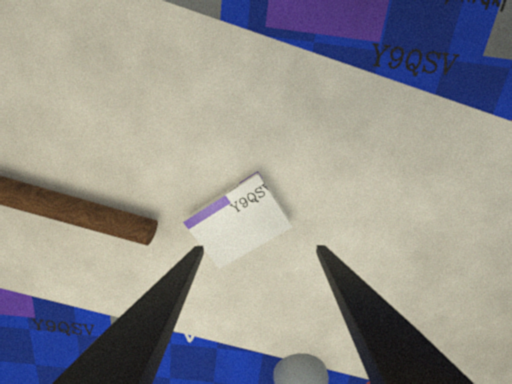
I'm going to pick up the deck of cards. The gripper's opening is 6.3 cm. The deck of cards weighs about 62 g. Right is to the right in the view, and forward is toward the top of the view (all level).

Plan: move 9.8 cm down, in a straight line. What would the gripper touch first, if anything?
The deck of cards

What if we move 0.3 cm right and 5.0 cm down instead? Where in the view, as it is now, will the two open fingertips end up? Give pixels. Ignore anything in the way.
[221, 216] and [304, 215]

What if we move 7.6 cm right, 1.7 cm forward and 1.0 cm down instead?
[336, 214] and [446, 214]

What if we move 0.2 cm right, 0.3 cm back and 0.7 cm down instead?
[210, 248] and [317, 247]

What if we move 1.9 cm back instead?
[205, 278] and [313, 278]

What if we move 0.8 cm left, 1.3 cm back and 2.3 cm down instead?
[200, 249] and [294, 248]

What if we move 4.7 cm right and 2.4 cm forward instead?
[289, 209] and [408, 208]

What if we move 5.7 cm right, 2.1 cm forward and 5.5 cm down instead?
[294, 187] and [378, 186]

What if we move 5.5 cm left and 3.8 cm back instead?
[118, 305] and [221, 304]
